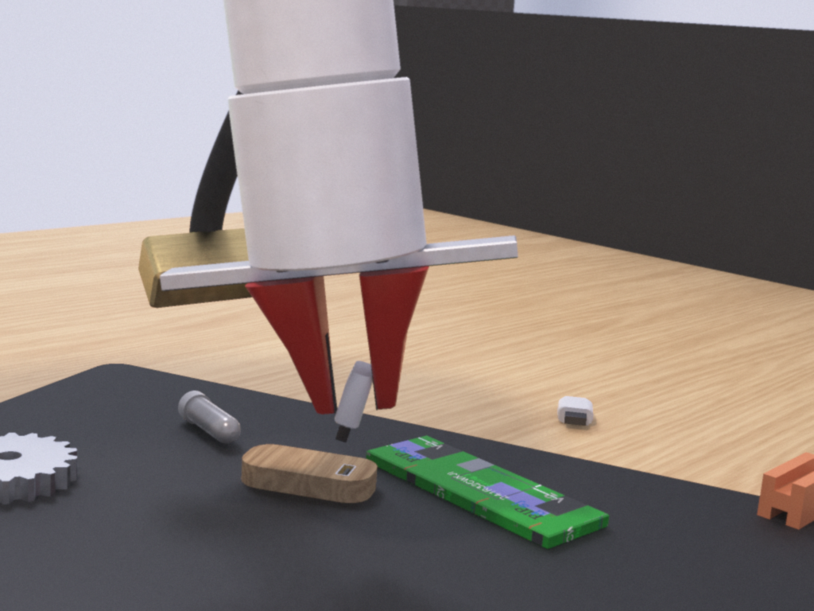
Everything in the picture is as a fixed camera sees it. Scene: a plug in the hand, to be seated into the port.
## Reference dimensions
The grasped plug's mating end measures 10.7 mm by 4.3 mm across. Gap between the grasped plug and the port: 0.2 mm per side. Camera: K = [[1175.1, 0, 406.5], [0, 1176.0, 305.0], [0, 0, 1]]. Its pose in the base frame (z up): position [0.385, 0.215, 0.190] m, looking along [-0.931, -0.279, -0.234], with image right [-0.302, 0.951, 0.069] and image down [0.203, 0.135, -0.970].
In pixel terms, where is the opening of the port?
[345, 470]
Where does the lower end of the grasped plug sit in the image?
[342, 435]
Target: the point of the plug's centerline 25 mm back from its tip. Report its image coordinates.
[361, 375]
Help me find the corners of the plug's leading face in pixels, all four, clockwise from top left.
[339, 428], [349, 432], [346, 443], [335, 439]
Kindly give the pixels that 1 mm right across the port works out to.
2.4
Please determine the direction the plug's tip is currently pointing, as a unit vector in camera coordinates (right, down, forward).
[-0.29, 0.91, 0.29]
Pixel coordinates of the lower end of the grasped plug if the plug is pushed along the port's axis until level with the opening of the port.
[337, 514]
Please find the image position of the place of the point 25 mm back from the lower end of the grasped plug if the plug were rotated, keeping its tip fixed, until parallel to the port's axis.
[346, 370]
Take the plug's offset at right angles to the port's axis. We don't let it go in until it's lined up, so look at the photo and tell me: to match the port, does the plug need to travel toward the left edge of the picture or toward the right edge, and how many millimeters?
Toward the right edge, 2 mm
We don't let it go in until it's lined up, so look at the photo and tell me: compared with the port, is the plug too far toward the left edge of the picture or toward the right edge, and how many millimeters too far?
Toward the left edge, 2 mm
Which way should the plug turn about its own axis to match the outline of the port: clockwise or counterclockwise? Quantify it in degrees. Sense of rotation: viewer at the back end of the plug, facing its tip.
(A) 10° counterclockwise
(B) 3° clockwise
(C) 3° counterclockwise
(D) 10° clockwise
D
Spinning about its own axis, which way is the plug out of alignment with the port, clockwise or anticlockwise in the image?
It's out anticlockwise.
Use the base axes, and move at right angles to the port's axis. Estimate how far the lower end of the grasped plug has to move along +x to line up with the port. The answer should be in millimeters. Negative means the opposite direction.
-43
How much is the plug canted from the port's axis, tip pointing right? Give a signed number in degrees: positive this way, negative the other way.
-13
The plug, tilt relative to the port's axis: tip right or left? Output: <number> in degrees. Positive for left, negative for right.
13
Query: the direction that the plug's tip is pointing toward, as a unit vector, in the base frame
[0.00, -0.24, -0.97]
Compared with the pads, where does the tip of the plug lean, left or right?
Left
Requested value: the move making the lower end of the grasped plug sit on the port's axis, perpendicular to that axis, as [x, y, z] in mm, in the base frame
[-42.9, -12.9, 0.0]
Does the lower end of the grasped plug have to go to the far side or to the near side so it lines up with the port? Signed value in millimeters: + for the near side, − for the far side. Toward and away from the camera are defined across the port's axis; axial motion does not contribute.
-45
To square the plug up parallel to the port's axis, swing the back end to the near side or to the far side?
Far side
